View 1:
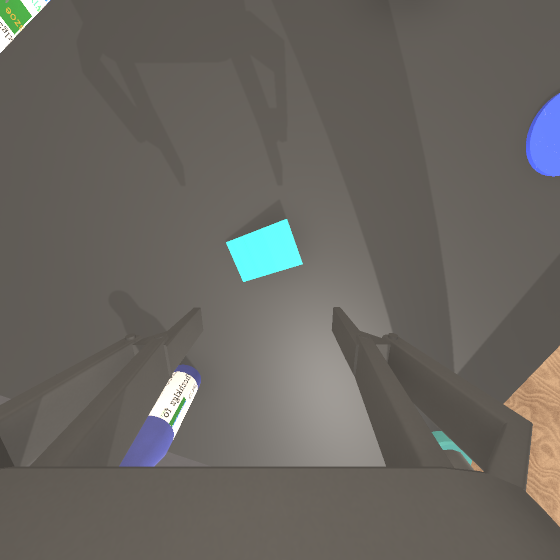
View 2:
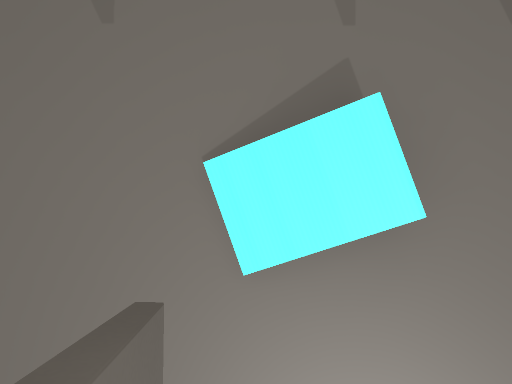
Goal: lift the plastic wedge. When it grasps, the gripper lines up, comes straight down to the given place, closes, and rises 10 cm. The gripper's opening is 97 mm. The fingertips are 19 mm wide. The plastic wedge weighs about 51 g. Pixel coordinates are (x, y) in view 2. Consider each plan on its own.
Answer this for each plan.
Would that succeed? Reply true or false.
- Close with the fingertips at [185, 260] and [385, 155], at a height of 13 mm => false
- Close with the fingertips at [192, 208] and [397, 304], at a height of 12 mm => false
